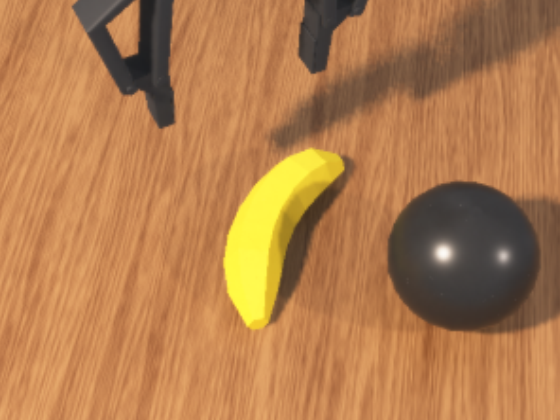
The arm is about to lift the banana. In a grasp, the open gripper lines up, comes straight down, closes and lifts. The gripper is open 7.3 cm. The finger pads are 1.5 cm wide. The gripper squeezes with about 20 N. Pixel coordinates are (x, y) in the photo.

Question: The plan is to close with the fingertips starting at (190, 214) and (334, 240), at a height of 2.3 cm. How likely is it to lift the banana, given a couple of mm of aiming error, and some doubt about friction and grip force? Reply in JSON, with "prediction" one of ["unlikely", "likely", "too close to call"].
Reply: {"prediction": "too close to call"}
